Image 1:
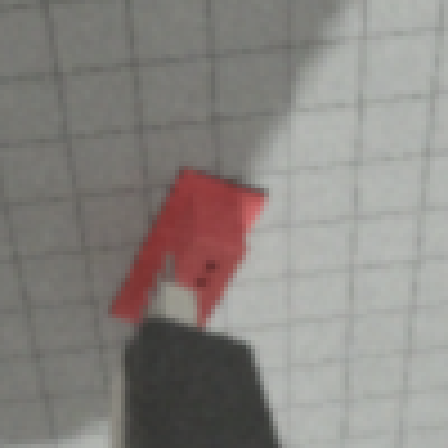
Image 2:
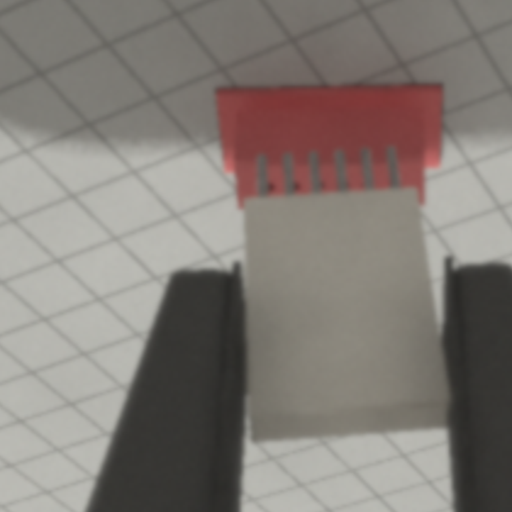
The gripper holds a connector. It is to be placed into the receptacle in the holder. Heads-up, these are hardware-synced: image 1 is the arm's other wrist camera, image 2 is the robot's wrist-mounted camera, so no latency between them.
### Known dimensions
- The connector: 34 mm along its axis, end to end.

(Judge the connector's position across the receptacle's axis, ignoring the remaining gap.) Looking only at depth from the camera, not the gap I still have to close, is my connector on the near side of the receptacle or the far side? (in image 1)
It's on the near side.

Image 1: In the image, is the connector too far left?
Yes

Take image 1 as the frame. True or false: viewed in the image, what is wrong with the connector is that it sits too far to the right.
False

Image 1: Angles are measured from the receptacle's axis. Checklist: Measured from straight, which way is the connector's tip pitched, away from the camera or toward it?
The tip is pitched 3° away from the camera.
